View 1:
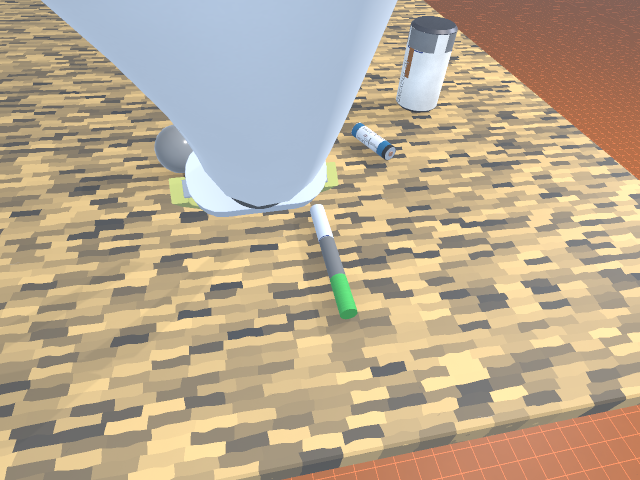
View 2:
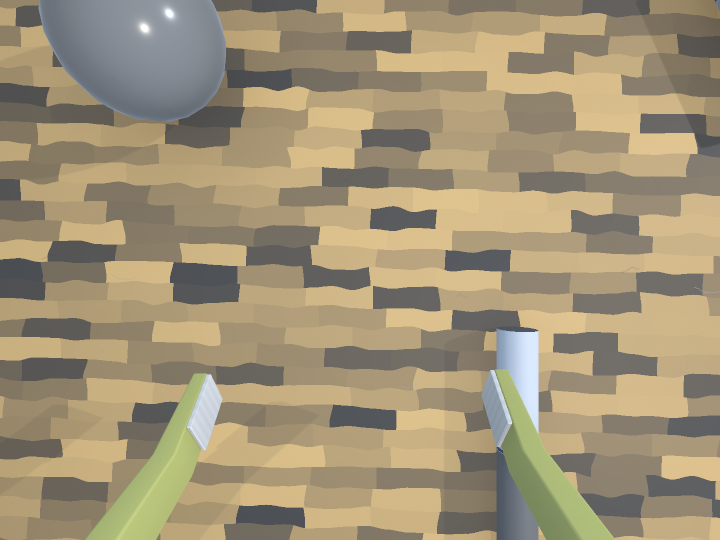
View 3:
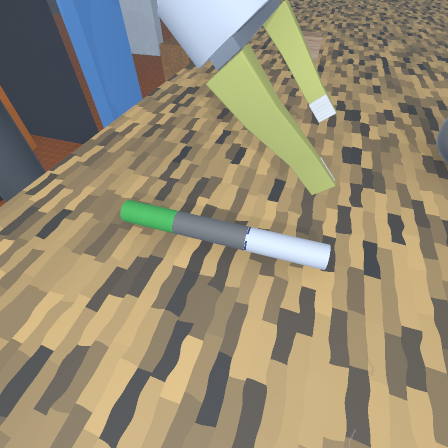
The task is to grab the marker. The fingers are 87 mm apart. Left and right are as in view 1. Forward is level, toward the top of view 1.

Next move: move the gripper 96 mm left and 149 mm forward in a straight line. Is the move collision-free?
No
